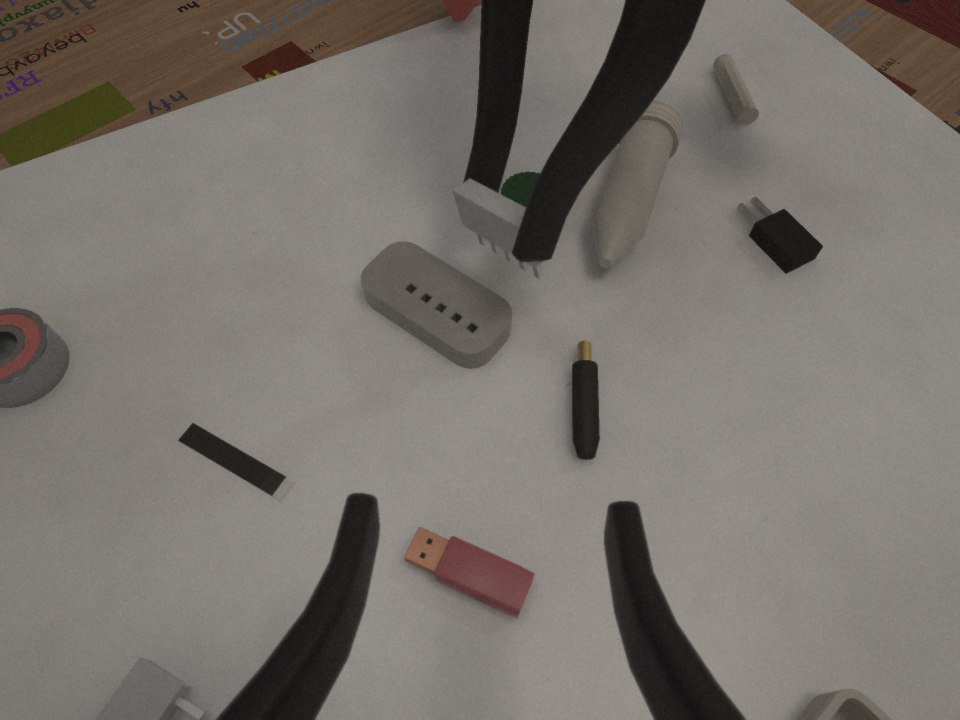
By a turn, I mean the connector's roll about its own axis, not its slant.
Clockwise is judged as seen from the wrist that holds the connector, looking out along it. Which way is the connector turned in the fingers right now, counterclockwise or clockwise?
Counterclockwise
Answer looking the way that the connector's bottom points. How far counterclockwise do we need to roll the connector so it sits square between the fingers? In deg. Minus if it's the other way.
-18
